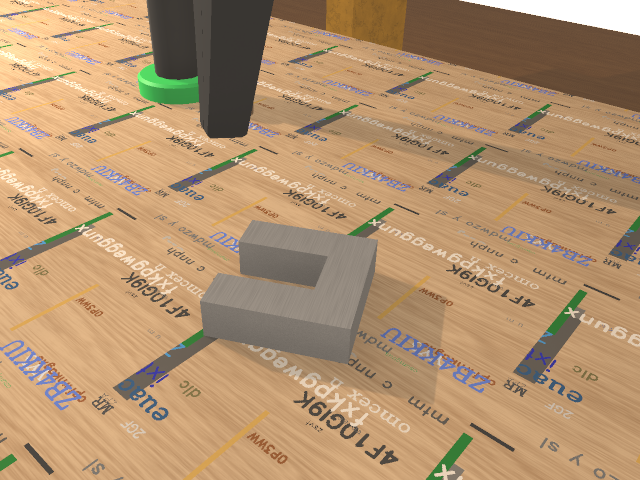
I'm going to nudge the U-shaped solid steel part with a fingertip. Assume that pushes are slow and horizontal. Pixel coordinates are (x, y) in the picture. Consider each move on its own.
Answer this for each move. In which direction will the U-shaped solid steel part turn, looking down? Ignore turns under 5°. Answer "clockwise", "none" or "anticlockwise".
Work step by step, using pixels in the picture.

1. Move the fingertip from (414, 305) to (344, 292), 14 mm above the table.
Center of mass: (303, 286)
The line of the push goes through the center of mass.
That leaves almost no lever to turn it.
Answer: none

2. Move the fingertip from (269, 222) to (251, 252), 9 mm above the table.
Center of mass: (303, 286)
Looking along the push, its line passes 44 mm right of the center of mass.
Pushing on the right turns it counterclockwise.
Answer: anticlockwise

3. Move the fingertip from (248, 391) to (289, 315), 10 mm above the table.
Center of mass: (303, 286)
The line of the push goes through the center of mass.
That leaves almost no lever to turn it.
Answer: none

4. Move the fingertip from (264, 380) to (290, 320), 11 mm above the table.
Center of mass: (303, 286)
Looking along the push, its line passes 1 mm right of the center of mass.
That leaves almost no lever to turn it.
Answer: none

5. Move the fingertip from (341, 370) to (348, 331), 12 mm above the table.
Center of mass: (303, 286)
Looking along the push, its line passes 32 mm right of the center of mass.
Pushing on the right turns it counterclockwise.
Answer: anticlockwise

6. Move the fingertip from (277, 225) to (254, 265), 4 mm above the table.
Center of mass: (303, 286)
Looking along the push, its line passes 39 mm right of the center of mass.
Pushing on the right turns it counterclockwise.
Answer: anticlockwise
